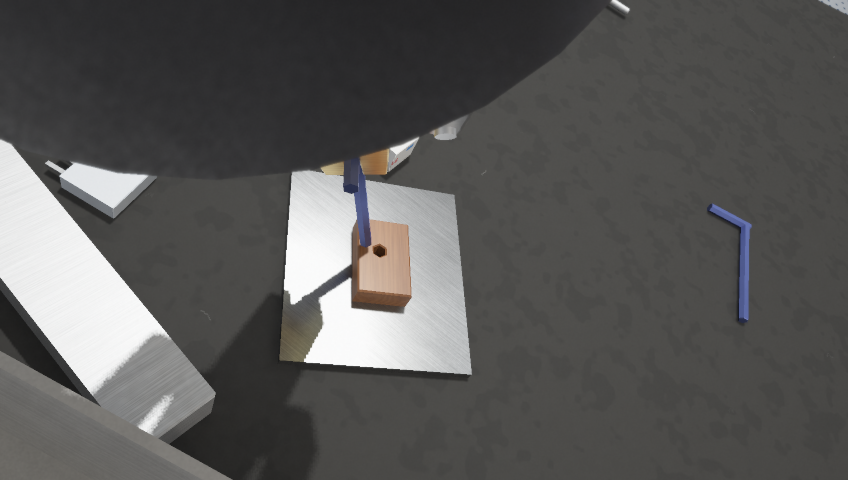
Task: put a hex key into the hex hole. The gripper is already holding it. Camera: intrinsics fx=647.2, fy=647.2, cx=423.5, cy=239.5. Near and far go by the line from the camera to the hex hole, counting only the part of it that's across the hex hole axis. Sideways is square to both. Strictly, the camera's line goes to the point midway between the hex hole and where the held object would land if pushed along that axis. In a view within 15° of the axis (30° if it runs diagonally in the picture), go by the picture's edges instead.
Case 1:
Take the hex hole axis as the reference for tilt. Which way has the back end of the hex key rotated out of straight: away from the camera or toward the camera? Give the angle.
Toward the camera, 7.5°
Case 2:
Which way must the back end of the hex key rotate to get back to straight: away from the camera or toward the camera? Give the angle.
Away from the camera, 7.5°
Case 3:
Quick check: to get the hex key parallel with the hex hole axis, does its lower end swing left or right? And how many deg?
Left, 17.1°
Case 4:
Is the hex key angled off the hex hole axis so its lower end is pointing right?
Yes
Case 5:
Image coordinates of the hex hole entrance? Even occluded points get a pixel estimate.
[379, 250]
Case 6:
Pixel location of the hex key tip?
[366, 242]
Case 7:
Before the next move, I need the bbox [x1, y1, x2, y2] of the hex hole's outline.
[373, 245, 385, 256]
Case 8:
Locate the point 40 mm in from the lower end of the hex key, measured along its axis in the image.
[357, 168]
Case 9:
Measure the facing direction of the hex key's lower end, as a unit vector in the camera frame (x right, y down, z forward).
[-0.02, 0.54, 0.84]
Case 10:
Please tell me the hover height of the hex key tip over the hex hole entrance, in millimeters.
2.4 mm
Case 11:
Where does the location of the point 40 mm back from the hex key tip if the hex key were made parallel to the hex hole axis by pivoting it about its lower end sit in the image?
[402, 172]
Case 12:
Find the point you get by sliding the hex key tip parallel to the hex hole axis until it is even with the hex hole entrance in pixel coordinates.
[364, 246]
